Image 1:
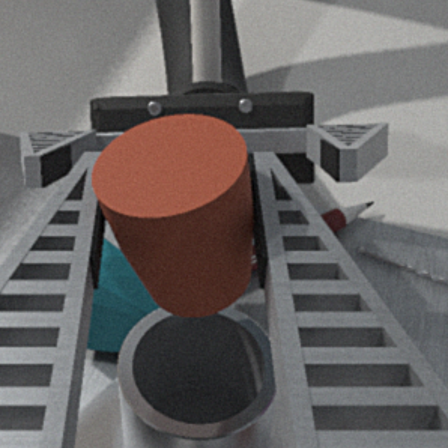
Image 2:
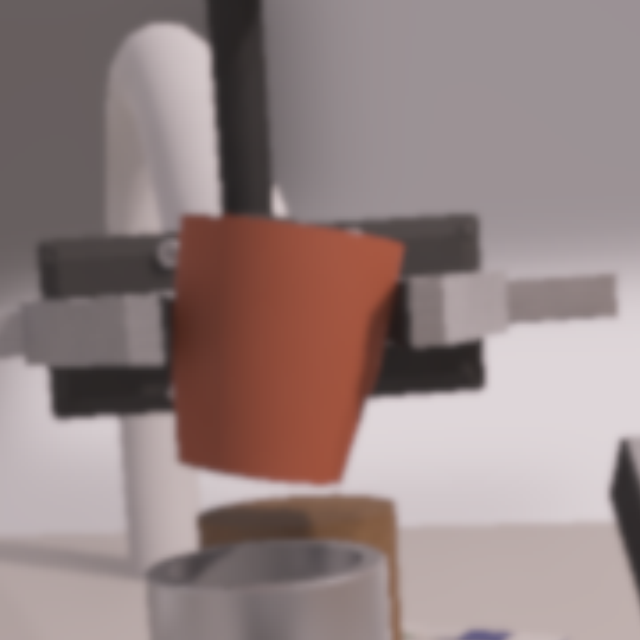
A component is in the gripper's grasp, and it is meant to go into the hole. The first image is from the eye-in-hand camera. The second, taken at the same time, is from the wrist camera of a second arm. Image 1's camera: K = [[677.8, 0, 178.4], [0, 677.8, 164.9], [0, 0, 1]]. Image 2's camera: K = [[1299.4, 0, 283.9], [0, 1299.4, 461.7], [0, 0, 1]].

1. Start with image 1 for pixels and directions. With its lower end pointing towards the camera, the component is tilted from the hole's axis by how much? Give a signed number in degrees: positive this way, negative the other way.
-1
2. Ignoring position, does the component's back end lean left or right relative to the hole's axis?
Left
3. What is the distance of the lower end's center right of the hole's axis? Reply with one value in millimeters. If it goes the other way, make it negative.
0
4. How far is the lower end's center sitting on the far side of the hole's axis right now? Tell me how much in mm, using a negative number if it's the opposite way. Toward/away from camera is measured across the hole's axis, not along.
12
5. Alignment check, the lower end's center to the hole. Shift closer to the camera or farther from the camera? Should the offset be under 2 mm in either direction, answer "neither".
Closer
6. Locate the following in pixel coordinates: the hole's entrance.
x=198, y=363
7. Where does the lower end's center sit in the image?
x=199, y=275
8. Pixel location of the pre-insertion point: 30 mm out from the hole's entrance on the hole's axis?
x=201, y=272
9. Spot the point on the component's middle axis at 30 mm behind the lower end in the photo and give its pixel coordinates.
x=171, y=174
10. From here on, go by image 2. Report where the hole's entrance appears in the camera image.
x=265, y=562
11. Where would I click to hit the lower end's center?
x=259, y=471
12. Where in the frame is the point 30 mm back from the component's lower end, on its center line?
x=288, y=255
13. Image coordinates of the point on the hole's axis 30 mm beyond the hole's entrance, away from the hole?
x=251, y=363
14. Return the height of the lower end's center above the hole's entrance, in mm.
15 mm
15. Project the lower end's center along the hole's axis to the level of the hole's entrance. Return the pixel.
x=266, y=579
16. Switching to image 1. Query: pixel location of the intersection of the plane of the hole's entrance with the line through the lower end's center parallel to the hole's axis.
x=198, y=318
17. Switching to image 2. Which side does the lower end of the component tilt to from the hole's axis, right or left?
Left
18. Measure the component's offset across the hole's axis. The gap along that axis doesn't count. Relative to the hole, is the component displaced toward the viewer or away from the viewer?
Toward the viewer
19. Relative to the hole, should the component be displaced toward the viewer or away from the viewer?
Away from the viewer
